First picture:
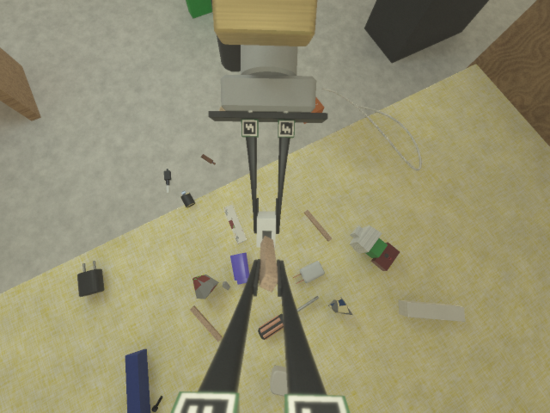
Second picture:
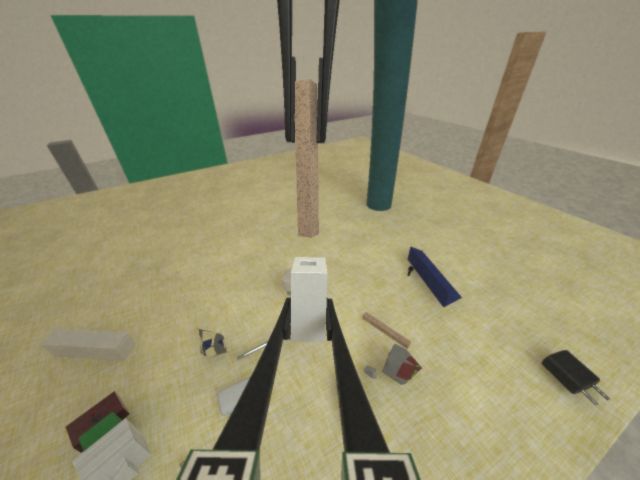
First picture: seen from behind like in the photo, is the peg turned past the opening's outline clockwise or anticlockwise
clockwise

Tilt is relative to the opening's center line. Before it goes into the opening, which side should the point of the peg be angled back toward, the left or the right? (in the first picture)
It should be angled back toward the right.

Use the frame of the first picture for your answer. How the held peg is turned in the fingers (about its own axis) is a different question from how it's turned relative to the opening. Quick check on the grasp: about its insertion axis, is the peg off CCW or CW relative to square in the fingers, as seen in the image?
CW
